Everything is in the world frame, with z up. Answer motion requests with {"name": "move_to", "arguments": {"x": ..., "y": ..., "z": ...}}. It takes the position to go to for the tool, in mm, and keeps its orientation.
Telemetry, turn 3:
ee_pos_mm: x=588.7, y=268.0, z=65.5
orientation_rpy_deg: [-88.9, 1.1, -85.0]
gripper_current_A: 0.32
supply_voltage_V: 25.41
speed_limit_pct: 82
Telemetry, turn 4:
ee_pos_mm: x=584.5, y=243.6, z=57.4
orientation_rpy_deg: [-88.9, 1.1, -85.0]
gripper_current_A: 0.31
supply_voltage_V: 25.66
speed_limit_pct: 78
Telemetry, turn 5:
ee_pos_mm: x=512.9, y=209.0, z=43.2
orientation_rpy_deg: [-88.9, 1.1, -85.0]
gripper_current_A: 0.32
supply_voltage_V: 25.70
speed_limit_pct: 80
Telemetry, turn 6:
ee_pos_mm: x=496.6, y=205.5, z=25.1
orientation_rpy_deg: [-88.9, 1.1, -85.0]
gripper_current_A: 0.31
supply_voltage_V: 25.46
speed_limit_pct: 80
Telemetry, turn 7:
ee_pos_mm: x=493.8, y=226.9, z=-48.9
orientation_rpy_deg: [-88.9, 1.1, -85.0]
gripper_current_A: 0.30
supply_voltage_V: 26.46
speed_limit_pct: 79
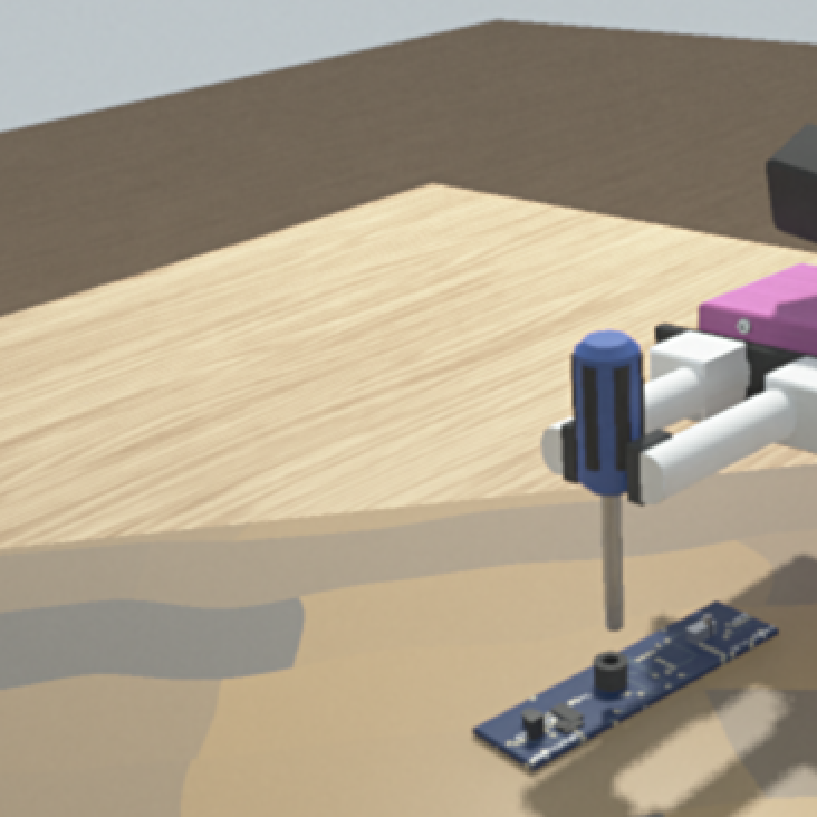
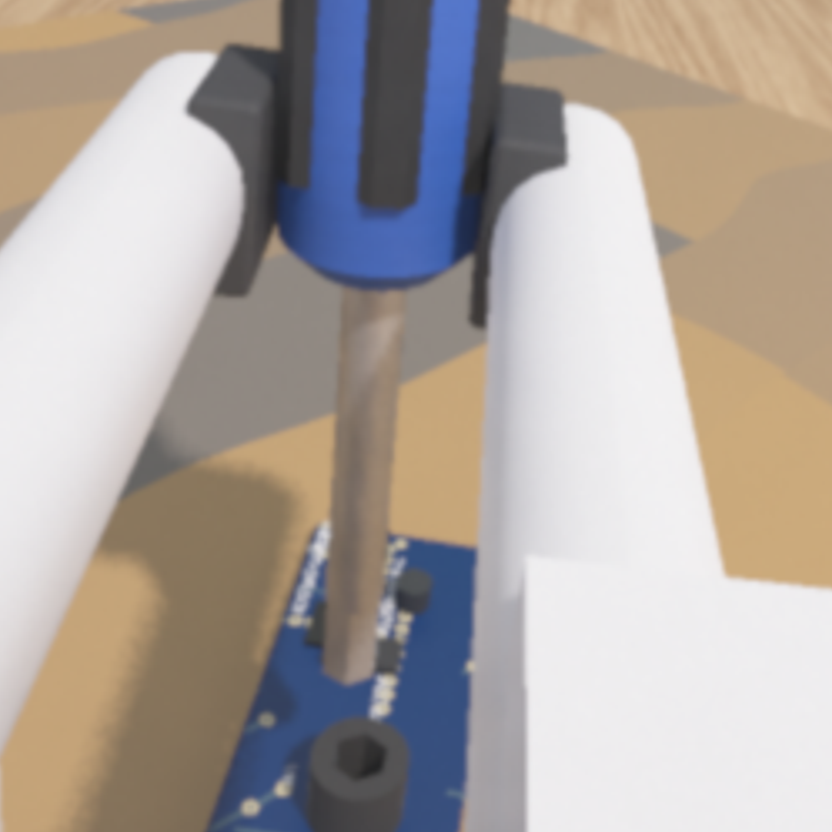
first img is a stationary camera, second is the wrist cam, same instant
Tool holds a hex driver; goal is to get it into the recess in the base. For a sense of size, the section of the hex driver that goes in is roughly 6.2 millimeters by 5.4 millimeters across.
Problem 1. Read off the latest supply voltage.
26.46 V
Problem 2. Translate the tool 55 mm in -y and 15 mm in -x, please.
{"name": "move_to", "arguments": {"x": 478.8, "y": 171.9, "z": -48.9}}
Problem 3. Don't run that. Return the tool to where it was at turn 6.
{"name": "move_to", "arguments": {"x": 496.6, "y": 205.5, "z": 25.1}}
